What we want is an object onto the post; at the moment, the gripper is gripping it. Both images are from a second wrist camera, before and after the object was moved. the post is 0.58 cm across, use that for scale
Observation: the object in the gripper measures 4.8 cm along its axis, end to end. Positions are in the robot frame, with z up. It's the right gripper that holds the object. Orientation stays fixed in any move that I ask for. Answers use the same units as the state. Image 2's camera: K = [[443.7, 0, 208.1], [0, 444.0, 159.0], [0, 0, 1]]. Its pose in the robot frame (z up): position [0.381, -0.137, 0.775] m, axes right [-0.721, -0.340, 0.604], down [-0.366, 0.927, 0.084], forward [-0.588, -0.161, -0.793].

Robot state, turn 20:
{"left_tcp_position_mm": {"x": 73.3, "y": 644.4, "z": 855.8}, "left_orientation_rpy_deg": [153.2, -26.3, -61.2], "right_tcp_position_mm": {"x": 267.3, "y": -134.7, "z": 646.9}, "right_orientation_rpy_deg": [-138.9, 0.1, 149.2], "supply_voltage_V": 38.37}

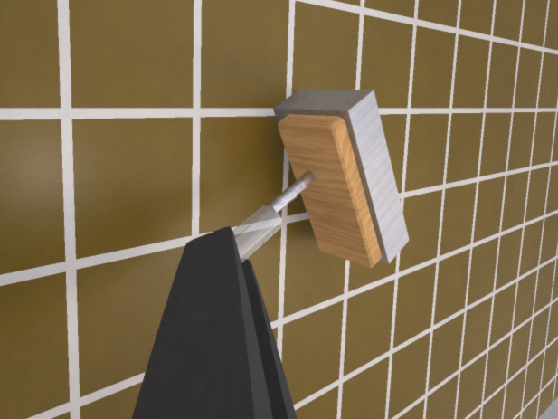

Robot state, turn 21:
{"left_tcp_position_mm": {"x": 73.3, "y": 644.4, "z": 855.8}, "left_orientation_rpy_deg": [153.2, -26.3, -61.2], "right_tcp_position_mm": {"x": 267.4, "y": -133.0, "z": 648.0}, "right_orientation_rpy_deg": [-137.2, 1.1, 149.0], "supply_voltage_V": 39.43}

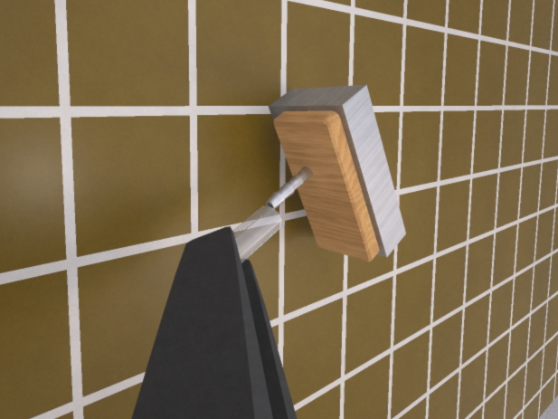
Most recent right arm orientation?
[-137.2, 1.1, 149.0]
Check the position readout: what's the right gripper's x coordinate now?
267.4 mm
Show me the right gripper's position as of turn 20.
{"x": 267.3, "y": -134.7, "z": 646.9}
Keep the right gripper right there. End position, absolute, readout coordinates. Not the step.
{"x": 267.4, "y": -133.0, "z": 648.0}
